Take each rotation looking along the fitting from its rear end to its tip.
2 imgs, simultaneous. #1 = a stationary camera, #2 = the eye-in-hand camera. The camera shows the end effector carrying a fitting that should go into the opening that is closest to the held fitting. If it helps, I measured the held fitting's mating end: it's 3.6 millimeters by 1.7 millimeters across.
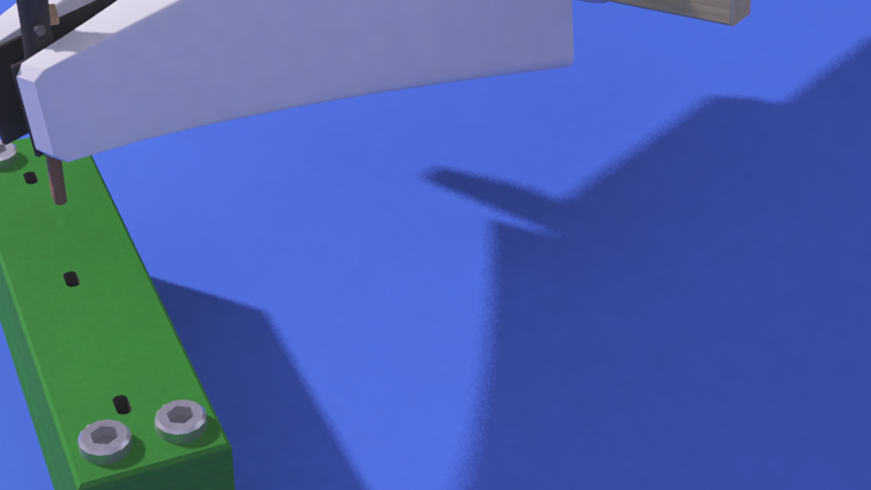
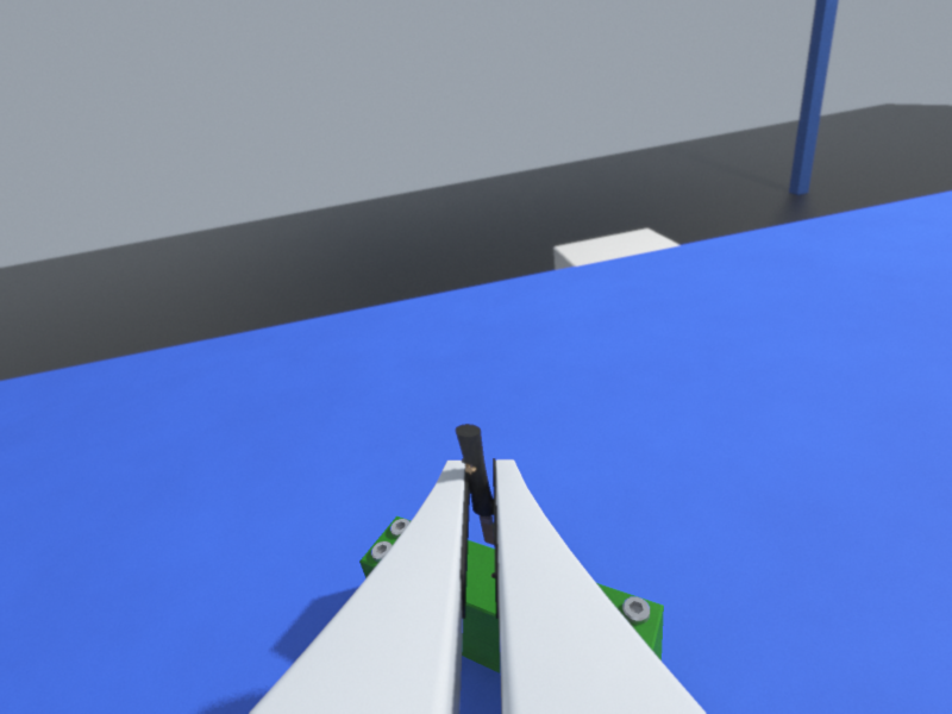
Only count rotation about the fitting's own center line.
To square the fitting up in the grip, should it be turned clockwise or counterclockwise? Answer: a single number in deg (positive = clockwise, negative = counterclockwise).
-28
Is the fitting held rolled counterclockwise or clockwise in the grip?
clockwise
